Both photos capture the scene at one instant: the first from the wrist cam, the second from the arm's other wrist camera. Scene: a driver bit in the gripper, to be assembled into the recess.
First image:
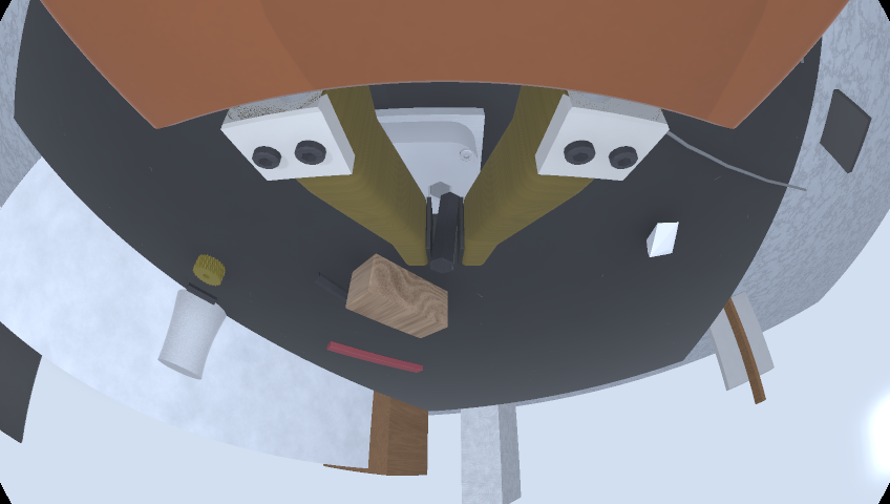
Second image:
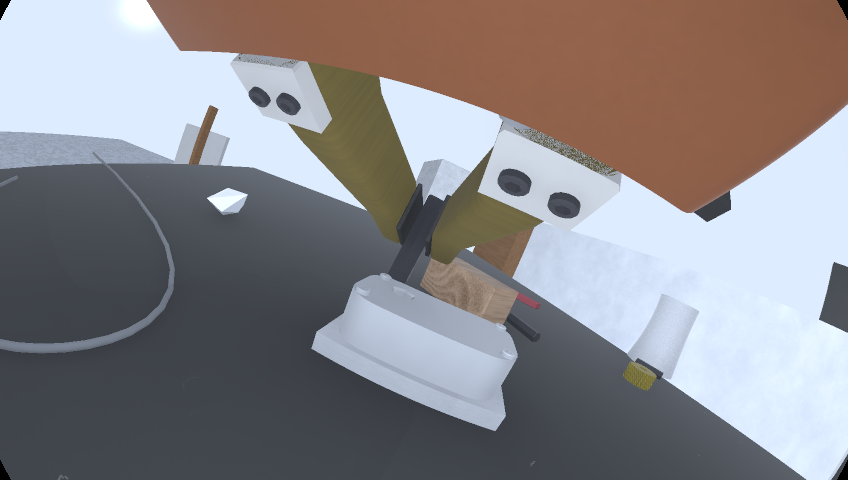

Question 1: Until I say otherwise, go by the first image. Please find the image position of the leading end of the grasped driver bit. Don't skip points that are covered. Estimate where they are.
(450, 199)
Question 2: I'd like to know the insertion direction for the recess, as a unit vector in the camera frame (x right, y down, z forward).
[0.00, -0.78, 0.63]
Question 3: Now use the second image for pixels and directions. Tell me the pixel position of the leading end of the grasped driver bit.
(397, 278)
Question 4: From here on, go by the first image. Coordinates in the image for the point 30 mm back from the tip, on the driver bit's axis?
(443, 251)
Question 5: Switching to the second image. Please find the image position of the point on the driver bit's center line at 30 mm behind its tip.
(430, 214)
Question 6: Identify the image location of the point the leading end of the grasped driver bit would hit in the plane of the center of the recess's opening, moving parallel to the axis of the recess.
(393, 288)
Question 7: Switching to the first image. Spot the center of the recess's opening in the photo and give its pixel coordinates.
(440, 191)
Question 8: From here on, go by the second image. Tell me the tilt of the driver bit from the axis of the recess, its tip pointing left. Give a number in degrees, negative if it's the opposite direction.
5
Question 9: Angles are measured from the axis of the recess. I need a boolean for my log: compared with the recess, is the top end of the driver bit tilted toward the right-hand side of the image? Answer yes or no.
yes
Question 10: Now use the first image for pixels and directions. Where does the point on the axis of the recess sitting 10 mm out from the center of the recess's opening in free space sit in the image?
(439, 206)
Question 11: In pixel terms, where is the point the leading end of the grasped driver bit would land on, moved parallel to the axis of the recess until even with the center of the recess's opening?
(450, 192)
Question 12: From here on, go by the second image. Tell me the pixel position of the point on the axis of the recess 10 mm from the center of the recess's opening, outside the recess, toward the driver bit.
(411, 271)
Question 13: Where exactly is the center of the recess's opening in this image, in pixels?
(402, 292)
